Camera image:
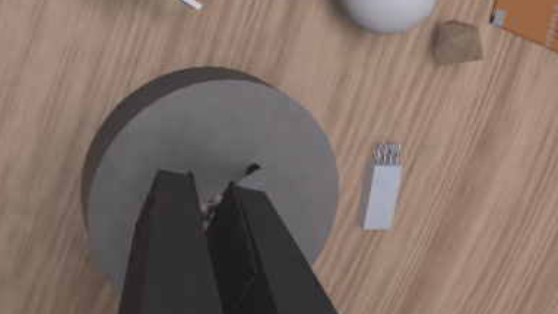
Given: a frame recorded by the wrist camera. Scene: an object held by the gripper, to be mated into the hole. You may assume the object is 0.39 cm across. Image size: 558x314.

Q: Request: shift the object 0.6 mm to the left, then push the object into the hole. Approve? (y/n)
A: No. Tilt the object's rear end 33° to the right and 9° toward the bottom of the picture, pivoting on its leading end. Then make that move, and push it straight in.
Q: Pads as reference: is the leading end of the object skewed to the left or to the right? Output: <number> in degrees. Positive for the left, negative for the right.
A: -33
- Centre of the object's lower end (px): (260, 175)
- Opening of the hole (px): (253, 171)
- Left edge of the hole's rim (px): (245, 171)
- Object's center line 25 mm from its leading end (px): (239, 190)
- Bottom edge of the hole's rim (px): (252, 179)
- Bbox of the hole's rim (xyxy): [245, 163, 261, 179]
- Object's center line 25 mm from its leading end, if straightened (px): (295, 209)
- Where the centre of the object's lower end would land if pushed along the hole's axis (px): (255, 170)
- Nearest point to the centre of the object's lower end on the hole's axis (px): (258, 176)
